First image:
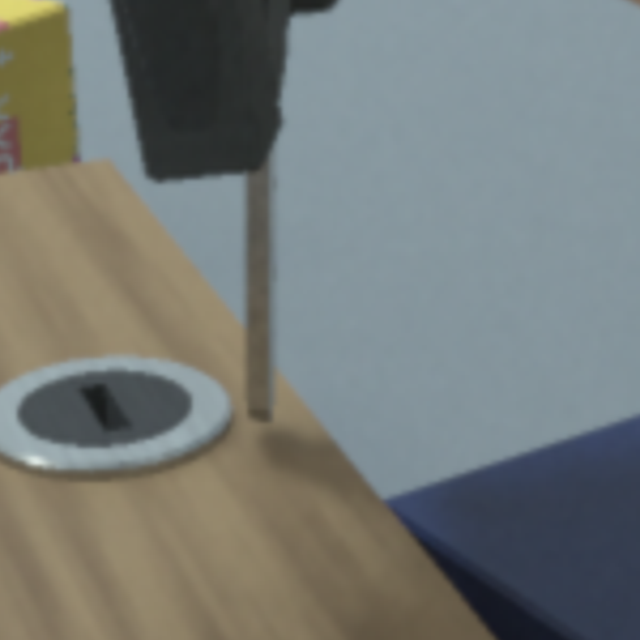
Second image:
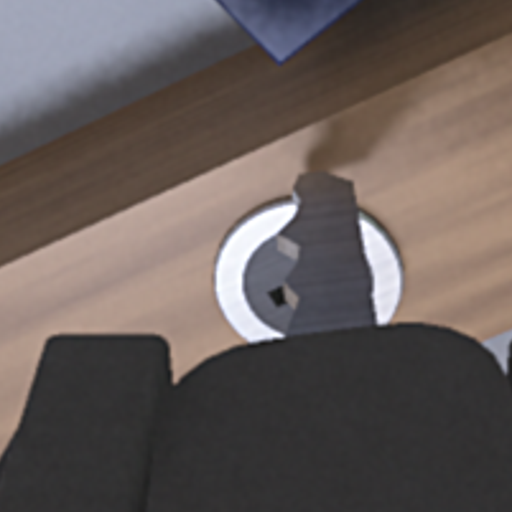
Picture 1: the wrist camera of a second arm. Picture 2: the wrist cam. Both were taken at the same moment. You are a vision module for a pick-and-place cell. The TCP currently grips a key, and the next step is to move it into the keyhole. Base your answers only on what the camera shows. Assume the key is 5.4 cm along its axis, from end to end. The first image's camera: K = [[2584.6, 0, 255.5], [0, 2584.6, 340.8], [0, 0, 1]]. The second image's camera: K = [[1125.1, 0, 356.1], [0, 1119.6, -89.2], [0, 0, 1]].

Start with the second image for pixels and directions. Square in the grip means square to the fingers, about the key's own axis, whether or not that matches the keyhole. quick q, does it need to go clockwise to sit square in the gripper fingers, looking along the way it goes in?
yes

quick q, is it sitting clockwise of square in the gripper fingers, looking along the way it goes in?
no

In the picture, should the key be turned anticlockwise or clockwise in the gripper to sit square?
clockwise

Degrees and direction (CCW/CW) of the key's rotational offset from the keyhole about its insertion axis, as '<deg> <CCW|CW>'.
22 CW

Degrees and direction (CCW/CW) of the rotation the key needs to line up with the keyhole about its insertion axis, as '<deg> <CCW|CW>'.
22 CCW

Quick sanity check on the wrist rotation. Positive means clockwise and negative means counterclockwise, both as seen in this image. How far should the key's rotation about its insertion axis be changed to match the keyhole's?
-22°

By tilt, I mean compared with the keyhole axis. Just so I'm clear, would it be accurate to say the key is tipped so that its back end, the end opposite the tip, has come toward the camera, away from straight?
Yes

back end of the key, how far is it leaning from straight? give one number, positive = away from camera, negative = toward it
-3°

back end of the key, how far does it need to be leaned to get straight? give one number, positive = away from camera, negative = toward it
+3°

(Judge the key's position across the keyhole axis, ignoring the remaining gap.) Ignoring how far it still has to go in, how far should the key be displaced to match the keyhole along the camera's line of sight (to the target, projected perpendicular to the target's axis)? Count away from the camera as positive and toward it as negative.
+13.2 mm

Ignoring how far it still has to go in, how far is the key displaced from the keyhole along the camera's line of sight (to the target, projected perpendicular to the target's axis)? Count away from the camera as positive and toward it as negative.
-13.2 mm

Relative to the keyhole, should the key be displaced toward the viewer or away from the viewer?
Away from the viewer

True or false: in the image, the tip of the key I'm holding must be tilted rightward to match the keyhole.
True

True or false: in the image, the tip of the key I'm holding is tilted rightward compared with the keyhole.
False
